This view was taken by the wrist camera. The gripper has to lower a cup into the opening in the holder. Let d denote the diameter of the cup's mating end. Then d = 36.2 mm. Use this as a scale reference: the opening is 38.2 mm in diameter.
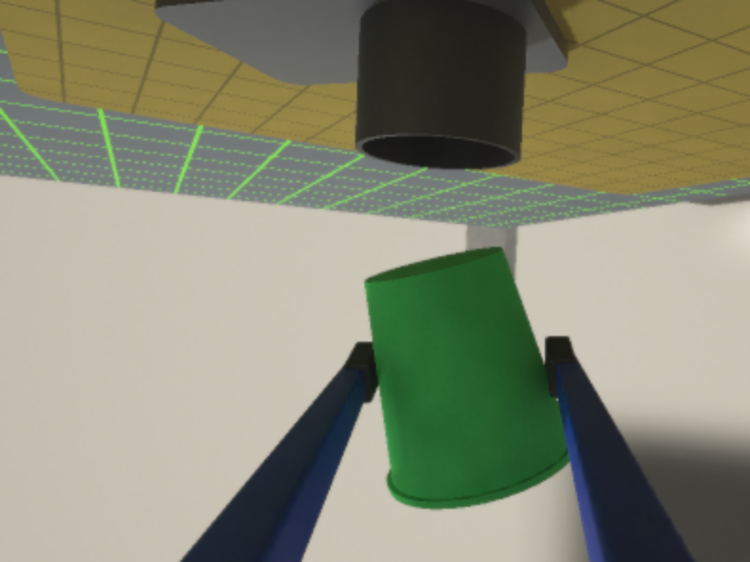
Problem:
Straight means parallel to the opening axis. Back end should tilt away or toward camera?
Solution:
toward
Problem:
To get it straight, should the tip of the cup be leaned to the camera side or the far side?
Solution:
Lean it 8° to the far side.
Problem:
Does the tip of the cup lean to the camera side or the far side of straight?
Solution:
It leans to the camera side, by 8°.
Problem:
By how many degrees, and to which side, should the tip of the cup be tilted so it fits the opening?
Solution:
17° to the right
